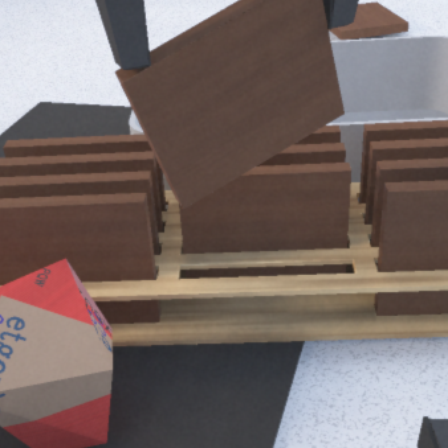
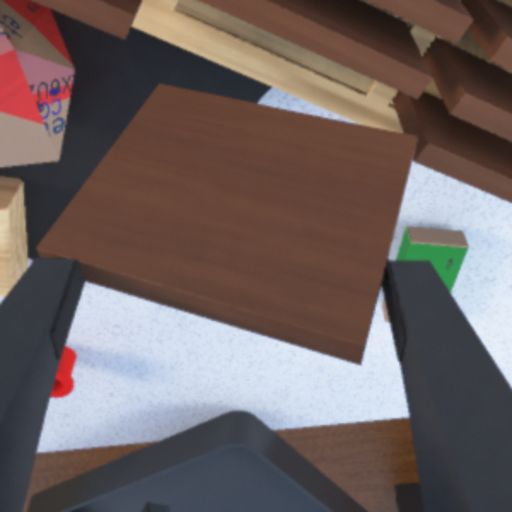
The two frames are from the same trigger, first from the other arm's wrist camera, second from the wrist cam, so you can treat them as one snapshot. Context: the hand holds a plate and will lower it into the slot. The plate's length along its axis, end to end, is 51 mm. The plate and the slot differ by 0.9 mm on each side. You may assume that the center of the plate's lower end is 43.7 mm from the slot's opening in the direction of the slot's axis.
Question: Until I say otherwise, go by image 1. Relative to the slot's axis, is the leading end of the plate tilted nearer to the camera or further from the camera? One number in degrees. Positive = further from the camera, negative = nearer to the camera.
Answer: +18

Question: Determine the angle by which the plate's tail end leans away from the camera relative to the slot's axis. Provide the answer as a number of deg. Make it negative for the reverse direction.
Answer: -18

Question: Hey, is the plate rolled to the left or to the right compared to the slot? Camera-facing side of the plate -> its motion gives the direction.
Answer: Right

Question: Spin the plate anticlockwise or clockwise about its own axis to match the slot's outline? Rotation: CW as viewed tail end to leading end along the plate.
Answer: Clockwise

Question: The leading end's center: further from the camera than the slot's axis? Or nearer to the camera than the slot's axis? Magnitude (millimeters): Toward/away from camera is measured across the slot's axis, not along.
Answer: Further, 0.2 mm

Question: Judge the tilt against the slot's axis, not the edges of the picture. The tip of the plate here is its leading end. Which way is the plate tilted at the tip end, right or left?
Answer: Right

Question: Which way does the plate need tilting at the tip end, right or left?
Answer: Left
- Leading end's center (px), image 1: (260, 156)
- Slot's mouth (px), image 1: (266, 268)
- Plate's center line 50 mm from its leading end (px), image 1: (216, 24)
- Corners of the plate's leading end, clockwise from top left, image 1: (175, 198), (333, 104), (344, 114), (183, 209)
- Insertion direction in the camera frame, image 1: [0.06, 0.81, 0.58]
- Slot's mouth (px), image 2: (281, 42)
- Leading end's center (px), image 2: (281, 119)
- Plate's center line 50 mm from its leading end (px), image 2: (192, 299)
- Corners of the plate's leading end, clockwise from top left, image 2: (159, 83), (417, 135), (413, 158), (163, 105)
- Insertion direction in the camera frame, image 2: [0.01, -0.56, 0.83]
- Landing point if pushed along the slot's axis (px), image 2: (277, 40)
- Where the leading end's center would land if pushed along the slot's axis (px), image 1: (262, 268)
